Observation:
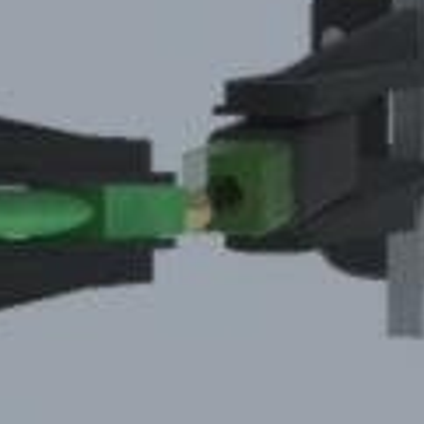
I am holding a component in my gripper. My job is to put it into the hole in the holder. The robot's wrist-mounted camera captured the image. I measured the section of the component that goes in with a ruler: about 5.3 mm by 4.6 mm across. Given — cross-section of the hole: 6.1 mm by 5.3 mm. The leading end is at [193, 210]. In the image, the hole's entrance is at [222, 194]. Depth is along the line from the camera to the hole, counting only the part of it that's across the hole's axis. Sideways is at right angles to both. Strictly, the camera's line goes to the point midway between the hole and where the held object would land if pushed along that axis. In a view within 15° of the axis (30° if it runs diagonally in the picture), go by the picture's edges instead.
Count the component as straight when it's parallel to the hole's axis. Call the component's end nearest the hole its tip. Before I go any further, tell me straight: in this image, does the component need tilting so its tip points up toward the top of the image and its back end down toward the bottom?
Yes

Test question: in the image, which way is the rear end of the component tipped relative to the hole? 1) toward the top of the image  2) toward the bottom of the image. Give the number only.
1

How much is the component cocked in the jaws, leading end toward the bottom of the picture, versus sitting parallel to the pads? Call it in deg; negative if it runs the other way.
0
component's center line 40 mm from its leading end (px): [8, 213]
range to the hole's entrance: 17.9 cm
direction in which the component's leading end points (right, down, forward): [0.39, 0.02, 0.92]
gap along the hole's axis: 11.0 mm
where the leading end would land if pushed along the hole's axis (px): [222, 195]
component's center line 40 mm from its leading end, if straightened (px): [48, 285]
